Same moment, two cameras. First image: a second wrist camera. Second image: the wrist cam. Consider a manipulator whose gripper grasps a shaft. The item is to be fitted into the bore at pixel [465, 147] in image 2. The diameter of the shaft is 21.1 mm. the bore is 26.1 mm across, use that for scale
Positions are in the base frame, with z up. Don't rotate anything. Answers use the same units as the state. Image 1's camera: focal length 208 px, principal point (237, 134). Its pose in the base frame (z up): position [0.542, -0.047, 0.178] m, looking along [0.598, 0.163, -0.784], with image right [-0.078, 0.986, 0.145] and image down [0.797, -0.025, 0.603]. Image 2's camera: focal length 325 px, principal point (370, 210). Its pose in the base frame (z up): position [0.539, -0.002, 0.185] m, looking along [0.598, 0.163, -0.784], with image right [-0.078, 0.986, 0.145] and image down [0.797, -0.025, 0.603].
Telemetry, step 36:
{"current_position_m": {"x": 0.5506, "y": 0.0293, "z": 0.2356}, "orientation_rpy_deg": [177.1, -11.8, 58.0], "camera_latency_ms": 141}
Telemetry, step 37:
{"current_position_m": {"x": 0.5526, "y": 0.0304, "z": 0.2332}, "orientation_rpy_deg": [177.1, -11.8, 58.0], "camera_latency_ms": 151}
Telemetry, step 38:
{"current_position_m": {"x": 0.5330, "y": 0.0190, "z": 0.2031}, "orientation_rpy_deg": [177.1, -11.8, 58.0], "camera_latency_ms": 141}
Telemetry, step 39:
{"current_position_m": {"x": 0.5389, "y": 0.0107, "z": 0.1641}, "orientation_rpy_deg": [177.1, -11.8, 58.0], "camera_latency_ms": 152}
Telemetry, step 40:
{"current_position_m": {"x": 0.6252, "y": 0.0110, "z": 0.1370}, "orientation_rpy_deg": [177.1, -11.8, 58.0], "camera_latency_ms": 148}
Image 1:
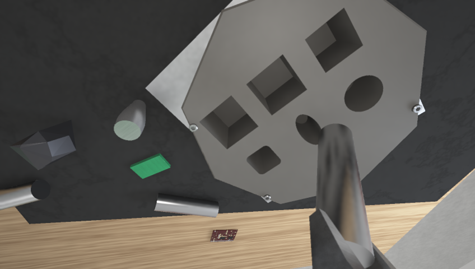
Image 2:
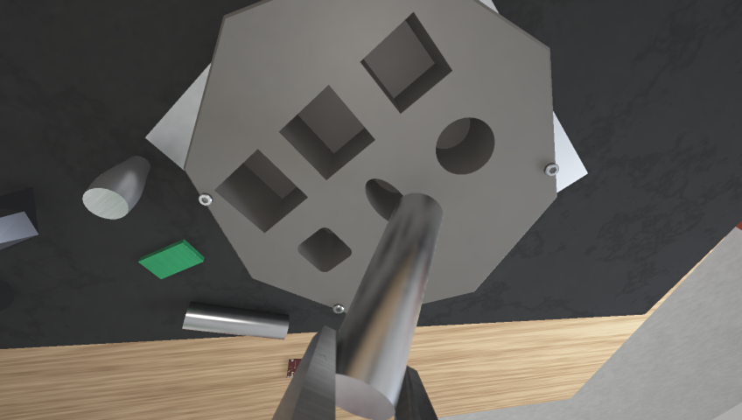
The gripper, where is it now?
{"x": 0.6252, "y": 0.0110, "z": 0.1370}

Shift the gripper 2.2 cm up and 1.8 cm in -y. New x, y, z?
{"x": 0.6252, "y": -0.0070, "z": 0.1590}

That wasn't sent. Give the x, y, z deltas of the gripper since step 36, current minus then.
{"x": 0.0746, "y": -0.0183, "z": -0.0986}

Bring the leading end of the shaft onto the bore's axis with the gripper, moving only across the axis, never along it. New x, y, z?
{"x": 0.5993, "y": 0.0305, "z": 0.1359}
